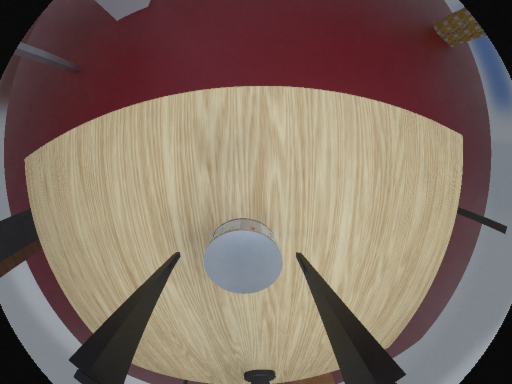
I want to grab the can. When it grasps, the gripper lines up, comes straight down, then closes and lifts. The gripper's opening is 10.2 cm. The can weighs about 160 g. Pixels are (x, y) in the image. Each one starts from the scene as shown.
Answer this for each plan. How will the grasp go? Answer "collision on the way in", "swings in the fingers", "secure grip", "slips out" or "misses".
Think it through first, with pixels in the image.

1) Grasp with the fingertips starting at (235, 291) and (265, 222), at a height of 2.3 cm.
Way in: clear.
The fingers overlap it by 1.2 cm from their tips.
Width at the pads: 8.3 cm
Once gripped, the pads press on it about 5° from head-on.
Weight: about 160 g
Center of mass: (243, 257), 0.7 cm horizontally from the middle of where it's gripped
The pads can hold that.
Answer: secure grip

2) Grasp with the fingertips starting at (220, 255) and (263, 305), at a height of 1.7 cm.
Way in: a finger hits the can at (216, 264).
Answer: collision on the way in

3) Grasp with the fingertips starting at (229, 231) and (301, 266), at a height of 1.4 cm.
Way in: a finger hits the can at (225, 241).
Answer: collision on the way in

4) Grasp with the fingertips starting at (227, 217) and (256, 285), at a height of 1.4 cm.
Way in: clear.
The fingers overlap it by 2.1 cm from their tips.
Width at the pads: 8.4 cm
Once gripped, the pads press on it head-on.
Weight: about 160 g
Center of mass: (243, 257), 0.1 cm horizontally from the middle of where it's gripped
The pads can hold that.
Answer: secure grip

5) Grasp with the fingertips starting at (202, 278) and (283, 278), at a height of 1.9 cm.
Way in: clear.
The fingers overlap it by 1.6 cm from their tips.
They meet a corner or a slope.
That's too steep for friction to hold.
Answer: slips out
